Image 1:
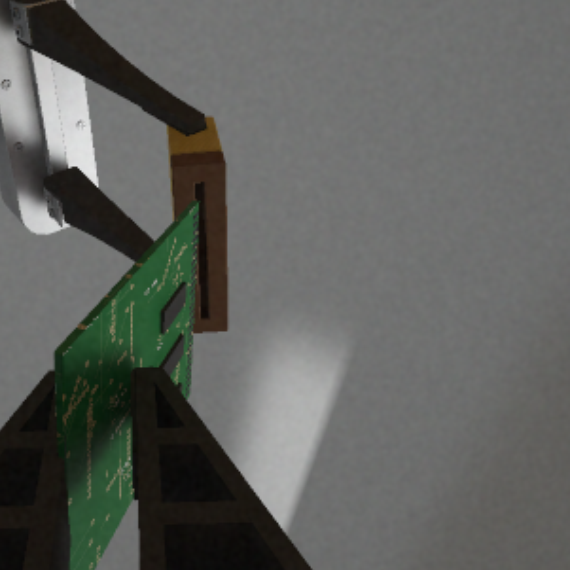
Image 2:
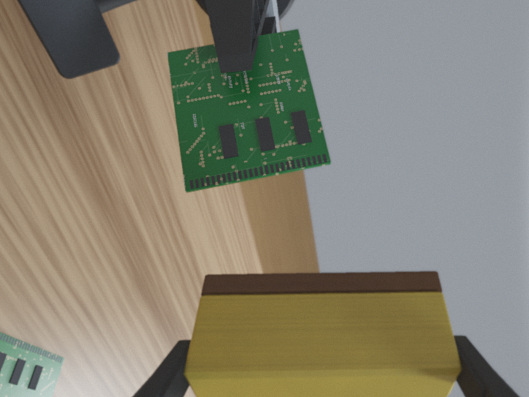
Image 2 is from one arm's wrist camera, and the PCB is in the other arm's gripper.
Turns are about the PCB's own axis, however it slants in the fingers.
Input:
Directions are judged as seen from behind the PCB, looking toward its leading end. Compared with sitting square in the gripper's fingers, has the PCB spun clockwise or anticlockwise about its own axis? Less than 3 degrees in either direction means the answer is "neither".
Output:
neither

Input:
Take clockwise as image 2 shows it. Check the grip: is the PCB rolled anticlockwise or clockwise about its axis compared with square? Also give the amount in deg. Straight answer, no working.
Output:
anticlockwise, 2 degrees

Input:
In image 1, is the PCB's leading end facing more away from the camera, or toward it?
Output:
away
